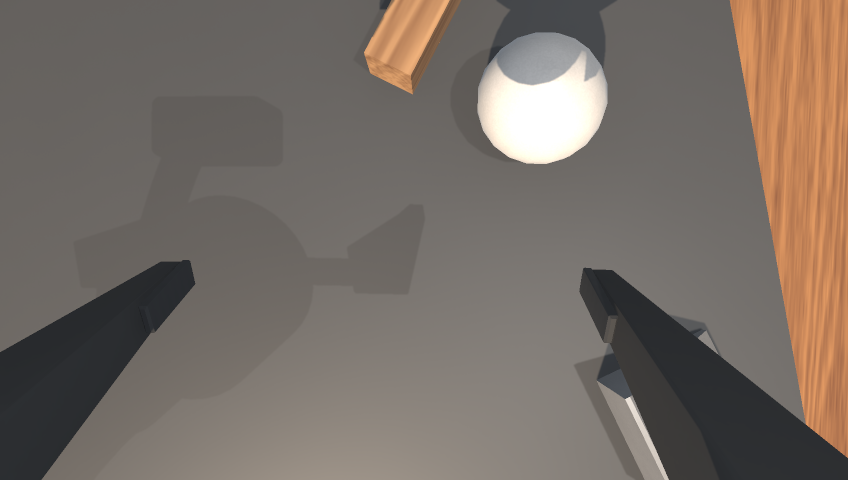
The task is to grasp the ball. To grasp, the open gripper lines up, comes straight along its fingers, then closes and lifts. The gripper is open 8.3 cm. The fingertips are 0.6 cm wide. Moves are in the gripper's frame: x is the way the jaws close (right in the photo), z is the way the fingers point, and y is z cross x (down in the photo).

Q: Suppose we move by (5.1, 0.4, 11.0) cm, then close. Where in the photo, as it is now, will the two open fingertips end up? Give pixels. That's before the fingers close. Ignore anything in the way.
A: (433, 150) and (634, 153)

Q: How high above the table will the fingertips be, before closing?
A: 2.0 cm

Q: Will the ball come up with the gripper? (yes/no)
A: no

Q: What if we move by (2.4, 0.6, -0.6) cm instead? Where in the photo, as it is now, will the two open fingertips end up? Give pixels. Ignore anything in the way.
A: (300, 313) and (701, 322)

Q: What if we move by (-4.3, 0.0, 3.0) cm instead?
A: (83, 213) and (390, 219)

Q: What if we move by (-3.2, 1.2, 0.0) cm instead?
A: (66, 314) and (431, 322)

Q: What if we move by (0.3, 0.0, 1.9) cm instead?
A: (238, 233) and (572, 239)

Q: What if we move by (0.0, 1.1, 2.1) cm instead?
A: (236, 268) and (552, 274)

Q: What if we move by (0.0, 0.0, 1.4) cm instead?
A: (217, 243) and (564, 249)

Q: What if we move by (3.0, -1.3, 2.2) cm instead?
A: (346, 184) and (692, 190)
